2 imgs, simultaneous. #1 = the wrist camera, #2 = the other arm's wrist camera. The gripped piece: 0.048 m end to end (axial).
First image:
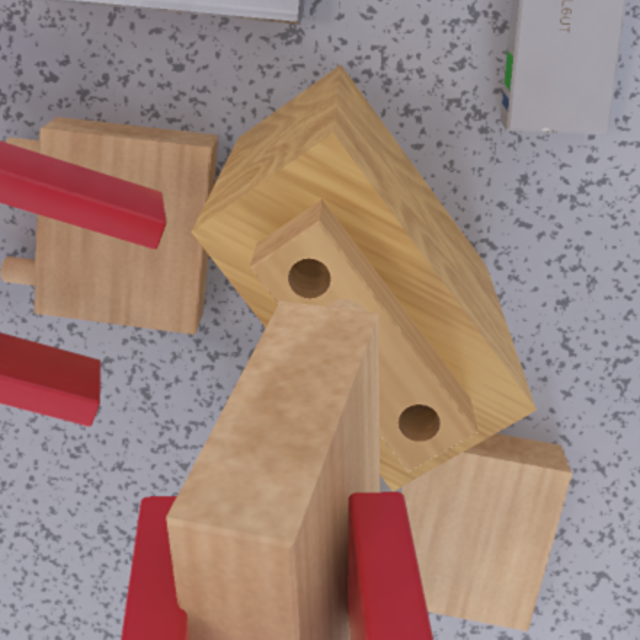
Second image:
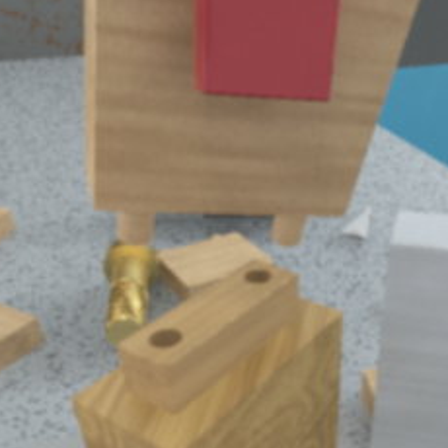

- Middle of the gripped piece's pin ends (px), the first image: (350, 403)
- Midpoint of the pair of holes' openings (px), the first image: (365, 351)
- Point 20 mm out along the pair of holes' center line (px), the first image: (366, 415)
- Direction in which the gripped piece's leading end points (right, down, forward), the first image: [0.32, -0.45, 0.83]
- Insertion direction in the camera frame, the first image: [0.12, -0.29, 0.95]
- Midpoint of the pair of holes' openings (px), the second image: (215, 304)
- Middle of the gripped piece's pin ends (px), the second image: (213, 239)
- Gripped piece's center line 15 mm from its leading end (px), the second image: (226, 167)
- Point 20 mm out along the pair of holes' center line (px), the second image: (205, 213)
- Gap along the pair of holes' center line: 16 mm
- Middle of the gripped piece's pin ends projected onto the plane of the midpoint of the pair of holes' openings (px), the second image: (221, 309)
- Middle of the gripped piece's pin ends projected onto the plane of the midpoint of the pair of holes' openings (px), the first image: (350, 355)

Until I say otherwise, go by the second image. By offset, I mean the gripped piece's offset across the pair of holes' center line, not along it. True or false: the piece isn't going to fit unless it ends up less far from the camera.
False

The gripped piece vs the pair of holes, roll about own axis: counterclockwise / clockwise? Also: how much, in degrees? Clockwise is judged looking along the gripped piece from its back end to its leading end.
Clockwise, 35 degrees

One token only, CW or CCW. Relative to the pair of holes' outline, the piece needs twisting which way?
CCW

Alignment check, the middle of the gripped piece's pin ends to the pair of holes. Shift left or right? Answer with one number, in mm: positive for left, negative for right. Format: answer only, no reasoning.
+1

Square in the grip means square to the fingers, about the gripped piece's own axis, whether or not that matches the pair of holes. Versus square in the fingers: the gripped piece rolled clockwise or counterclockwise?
Counterclockwise

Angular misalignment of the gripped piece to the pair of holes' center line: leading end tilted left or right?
Left

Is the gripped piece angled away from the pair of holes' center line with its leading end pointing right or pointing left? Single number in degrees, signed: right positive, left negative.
-13

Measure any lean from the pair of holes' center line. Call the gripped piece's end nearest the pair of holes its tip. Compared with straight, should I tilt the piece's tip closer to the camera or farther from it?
Closer to the camera.

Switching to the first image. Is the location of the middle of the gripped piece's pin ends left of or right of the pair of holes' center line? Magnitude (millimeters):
Left, 2 mm

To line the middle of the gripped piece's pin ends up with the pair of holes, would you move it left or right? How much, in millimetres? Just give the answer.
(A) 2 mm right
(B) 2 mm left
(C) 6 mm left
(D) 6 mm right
A
